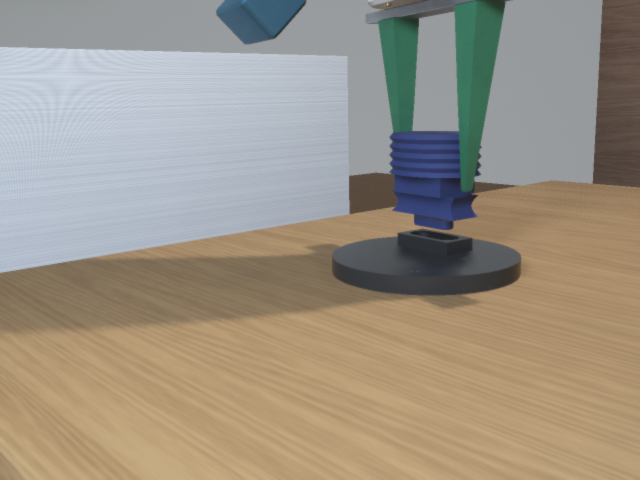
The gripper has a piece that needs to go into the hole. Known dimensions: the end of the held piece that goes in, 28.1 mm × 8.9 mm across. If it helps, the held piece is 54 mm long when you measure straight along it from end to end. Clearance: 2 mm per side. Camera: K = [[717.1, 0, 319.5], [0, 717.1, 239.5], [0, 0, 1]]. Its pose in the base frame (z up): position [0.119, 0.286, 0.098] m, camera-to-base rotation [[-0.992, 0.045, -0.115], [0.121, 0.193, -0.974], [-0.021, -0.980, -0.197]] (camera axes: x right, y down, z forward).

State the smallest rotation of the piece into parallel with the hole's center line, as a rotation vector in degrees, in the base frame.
[0, 0, 0]
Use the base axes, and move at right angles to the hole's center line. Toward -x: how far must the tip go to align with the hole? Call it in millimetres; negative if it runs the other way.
1
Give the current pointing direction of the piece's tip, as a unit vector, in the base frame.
[0.00, 0.00, -1.00]
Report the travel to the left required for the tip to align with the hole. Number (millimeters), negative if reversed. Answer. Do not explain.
0
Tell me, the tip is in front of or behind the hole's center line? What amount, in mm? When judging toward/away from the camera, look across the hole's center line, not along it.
Unclear from this view: somewhere between 7 mm in front and 6 mm behind. I'd look again from closer, or from another side.
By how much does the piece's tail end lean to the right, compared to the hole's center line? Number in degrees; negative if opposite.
0
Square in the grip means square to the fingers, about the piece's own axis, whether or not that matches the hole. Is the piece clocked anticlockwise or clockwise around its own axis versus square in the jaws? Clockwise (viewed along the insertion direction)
Anticlockwise
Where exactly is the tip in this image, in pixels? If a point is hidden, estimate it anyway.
(433, 226)
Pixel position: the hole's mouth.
(434, 235)
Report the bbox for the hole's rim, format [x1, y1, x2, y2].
[411, 230, 457, 239]
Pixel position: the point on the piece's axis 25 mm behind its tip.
(433, 183)
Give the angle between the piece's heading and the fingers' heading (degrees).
0°
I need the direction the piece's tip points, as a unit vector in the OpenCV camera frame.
[0.02, 0.98, 0.20]
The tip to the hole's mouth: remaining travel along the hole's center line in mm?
5 mm
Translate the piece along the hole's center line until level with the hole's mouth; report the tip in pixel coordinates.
(433, 235)
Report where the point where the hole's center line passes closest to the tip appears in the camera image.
(434, 226)
